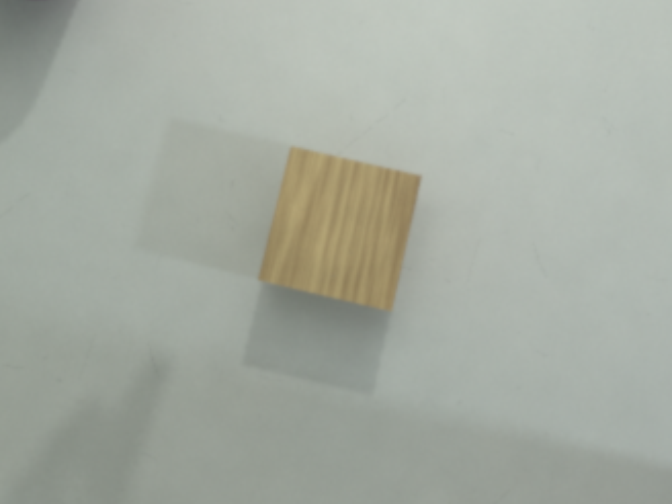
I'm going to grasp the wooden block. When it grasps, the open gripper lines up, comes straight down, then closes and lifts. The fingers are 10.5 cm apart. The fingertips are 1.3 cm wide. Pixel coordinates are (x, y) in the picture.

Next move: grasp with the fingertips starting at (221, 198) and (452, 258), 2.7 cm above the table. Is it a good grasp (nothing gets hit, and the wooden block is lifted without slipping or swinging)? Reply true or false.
true
